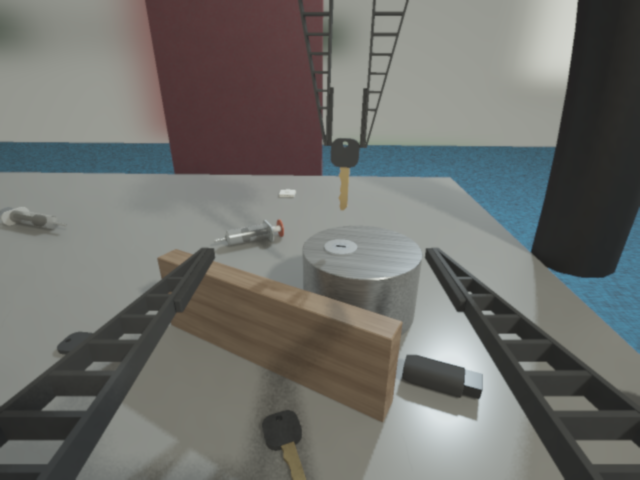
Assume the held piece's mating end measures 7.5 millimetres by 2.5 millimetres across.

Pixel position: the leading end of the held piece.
(342, 209)

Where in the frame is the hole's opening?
(340, 246)

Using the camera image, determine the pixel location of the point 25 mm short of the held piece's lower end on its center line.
(343, 177)

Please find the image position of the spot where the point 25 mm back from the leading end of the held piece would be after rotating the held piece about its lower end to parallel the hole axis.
(343, 177)

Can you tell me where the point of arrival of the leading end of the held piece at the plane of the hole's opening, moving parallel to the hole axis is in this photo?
(341, 242)

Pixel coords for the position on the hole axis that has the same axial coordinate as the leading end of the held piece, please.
(341, 213)

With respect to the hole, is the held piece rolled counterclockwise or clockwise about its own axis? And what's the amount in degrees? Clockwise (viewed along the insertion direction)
Unclear from this view: probably between 29 degrees clockwise and 19 degrees counterclockwise. A closer look or another angle would help.

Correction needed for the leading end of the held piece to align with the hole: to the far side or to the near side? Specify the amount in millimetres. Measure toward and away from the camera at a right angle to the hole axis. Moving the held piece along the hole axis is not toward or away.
6.8 mm to the near side

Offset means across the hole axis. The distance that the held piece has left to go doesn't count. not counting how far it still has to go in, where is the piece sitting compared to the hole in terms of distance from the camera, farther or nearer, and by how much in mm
farther, 6.8 mm

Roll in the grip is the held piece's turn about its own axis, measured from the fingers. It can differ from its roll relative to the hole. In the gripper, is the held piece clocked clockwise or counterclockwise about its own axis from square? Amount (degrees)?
Can't tell exactly from this view: probably between 16 degrees clockwise and 32 degrees counterclockwise. A closer look or another angle would help.
